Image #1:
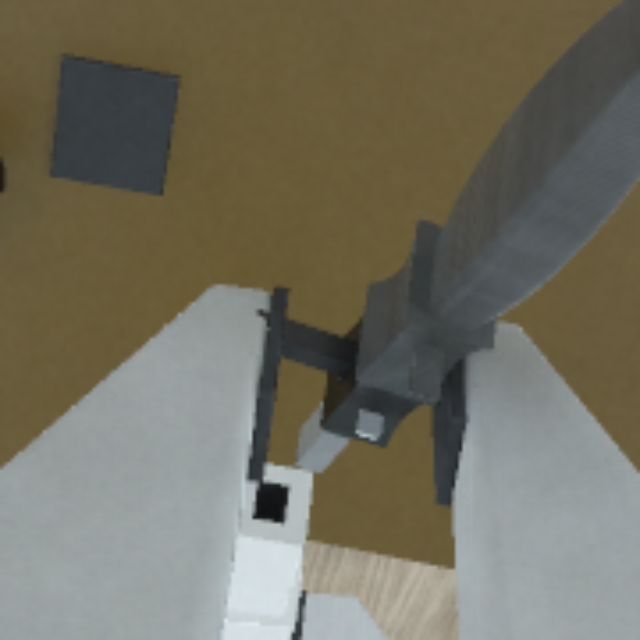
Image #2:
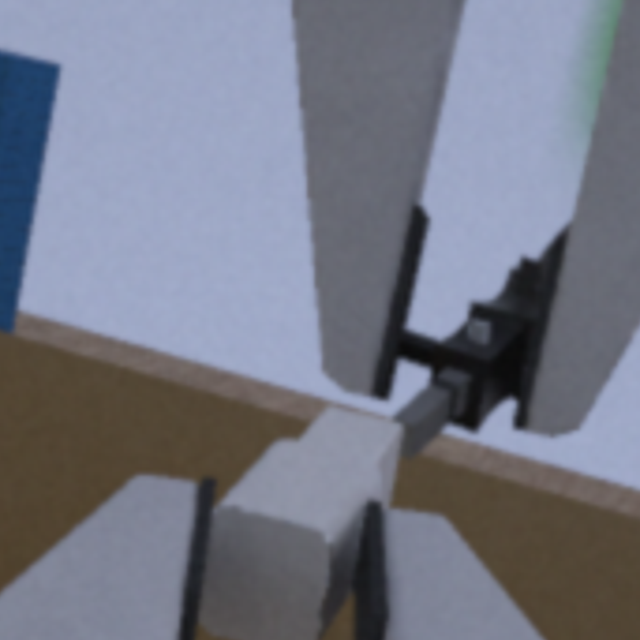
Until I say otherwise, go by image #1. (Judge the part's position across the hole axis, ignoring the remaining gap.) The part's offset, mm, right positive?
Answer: 2 mm
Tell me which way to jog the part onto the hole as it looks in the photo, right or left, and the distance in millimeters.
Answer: Left, 2 millimeters
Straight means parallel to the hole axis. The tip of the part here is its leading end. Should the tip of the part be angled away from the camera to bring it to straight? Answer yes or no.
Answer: no
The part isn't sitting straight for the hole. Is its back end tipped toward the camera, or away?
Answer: Toward
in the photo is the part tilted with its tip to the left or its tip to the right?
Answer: left
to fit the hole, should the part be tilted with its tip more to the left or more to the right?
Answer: right
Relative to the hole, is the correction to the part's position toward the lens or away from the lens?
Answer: Toward the lens
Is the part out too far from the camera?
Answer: Yes
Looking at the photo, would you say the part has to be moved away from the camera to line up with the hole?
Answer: No
